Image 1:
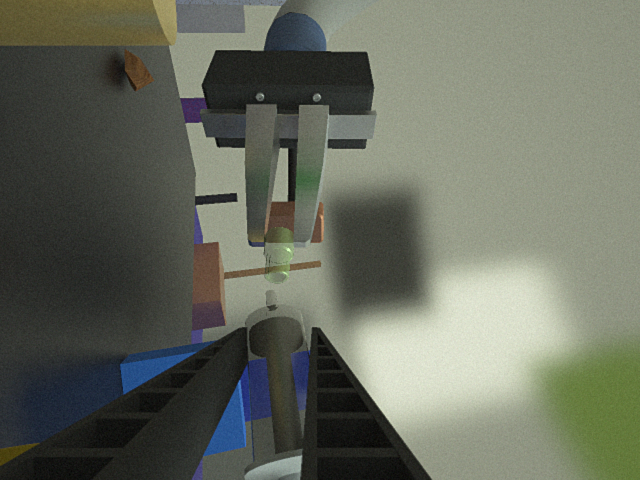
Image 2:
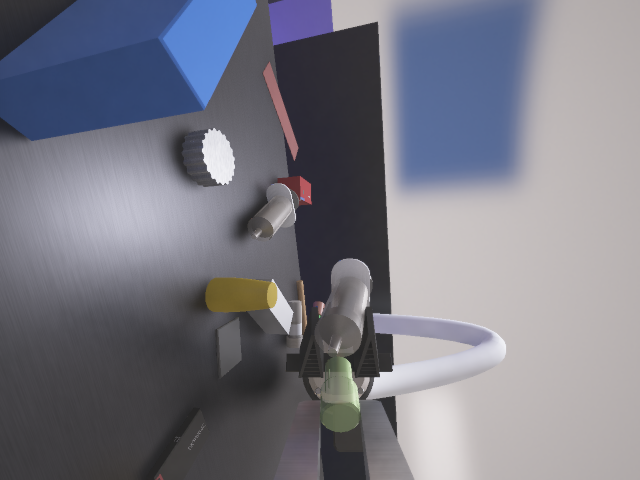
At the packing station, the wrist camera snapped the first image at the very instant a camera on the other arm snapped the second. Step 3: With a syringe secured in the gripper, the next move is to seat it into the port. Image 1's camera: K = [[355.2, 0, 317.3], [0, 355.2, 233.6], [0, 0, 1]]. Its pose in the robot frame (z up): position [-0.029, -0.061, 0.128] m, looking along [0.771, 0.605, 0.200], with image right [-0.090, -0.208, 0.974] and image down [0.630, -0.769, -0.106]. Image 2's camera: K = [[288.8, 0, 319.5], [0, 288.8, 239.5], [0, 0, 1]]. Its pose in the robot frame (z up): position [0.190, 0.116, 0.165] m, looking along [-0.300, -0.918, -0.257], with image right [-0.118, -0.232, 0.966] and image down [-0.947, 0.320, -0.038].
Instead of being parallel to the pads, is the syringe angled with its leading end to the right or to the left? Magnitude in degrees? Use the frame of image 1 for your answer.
Left, 11°

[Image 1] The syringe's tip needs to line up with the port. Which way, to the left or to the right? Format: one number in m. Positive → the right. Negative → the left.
0.0019

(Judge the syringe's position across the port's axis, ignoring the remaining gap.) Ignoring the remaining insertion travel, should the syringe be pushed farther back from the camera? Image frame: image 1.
No.

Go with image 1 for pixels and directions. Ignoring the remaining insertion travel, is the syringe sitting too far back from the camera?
Yes.

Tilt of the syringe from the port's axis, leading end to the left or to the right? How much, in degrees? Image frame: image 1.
Left, 10°

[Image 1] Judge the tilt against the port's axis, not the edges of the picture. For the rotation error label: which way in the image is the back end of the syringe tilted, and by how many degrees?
Right, 10°

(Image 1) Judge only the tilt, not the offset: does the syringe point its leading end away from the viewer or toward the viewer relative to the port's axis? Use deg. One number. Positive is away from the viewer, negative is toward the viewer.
6

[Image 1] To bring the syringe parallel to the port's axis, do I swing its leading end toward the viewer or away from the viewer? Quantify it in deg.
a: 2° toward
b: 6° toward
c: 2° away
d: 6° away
b

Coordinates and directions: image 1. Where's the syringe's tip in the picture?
(270, 292)

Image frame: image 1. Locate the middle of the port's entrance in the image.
(276, 277)

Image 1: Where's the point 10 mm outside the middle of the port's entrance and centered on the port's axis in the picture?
(274, 297)

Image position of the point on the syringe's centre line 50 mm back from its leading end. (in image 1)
(285, 416)

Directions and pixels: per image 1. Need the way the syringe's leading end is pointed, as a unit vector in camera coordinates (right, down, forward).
[-0.19, -0.71, 0.68]

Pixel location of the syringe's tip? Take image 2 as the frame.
(332, 352)

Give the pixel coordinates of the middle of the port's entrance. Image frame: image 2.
(338, 366)

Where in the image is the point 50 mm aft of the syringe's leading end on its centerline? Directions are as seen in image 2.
(347, 303)

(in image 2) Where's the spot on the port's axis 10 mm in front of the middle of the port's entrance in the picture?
(337, 350)

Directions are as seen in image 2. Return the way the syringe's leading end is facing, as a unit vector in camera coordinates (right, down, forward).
[-0.22, 0.22, -0.95]

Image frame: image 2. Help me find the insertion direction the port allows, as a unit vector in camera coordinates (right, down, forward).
[-0.03, 0.31, -0.95]

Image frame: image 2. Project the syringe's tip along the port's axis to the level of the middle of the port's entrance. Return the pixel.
(332, 364)

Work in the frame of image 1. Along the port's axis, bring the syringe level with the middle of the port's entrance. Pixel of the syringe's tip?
(272, 278)
